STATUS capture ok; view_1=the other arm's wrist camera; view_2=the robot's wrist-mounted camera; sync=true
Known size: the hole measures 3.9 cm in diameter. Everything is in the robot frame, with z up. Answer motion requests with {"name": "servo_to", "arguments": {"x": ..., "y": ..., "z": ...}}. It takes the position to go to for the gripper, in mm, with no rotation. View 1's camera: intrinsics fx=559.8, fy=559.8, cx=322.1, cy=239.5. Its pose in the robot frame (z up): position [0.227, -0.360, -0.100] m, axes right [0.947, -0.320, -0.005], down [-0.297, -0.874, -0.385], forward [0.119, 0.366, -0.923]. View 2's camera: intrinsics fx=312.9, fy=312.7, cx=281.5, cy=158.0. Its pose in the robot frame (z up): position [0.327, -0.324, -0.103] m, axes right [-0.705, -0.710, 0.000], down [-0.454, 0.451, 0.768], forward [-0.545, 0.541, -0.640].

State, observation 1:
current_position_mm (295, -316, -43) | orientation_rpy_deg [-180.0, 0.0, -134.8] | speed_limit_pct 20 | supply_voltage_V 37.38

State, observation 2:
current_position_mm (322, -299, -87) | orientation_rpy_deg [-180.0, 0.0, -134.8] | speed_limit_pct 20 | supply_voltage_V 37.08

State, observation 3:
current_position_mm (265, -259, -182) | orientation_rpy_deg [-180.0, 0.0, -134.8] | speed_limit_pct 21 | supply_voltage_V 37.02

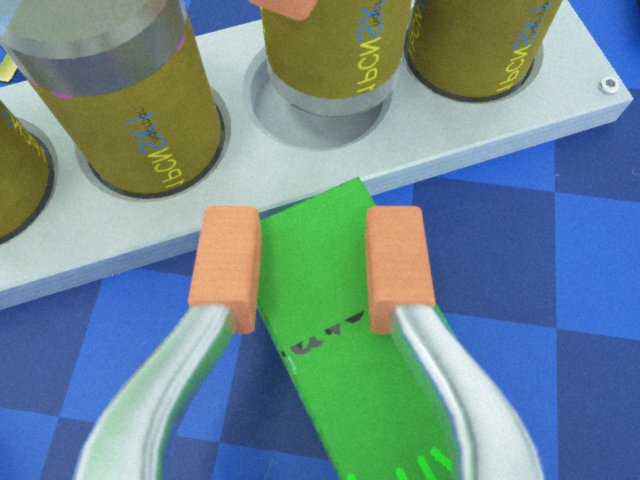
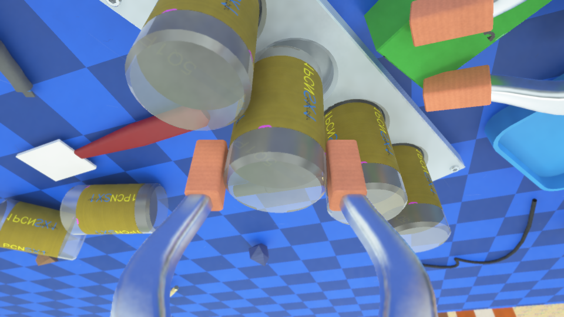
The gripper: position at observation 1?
(295, -316, -43)

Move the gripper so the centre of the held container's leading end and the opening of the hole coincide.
{"name": "servo_to", "arguments": {"x": 259, "y": -261, "z": -185}}

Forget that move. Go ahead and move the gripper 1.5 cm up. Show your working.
Now at (265, -259, -182)
Move by (0, 0, 15)
x: 265 + 0 = 265
y: -259 + 0 = -259
z: -182 + 15 = -167
Answer: {"name": "servo_to", "arguments": {"x": 265, "y": -259, "z": -167}}
